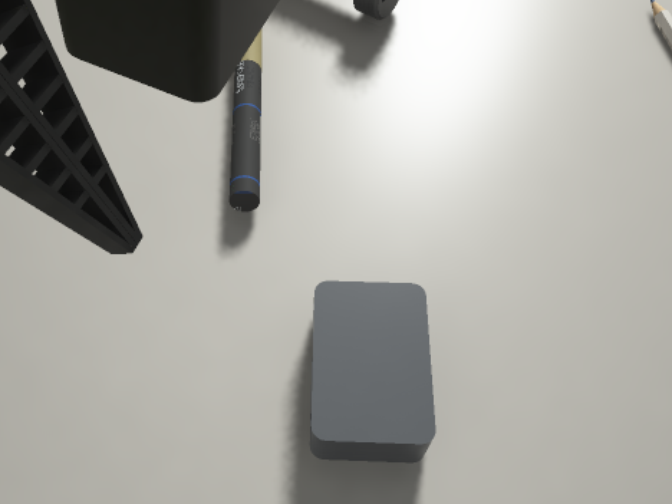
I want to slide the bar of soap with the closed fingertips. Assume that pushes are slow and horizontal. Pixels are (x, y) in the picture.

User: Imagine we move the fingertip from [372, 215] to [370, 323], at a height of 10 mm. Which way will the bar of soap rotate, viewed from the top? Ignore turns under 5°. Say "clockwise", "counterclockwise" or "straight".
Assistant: straight
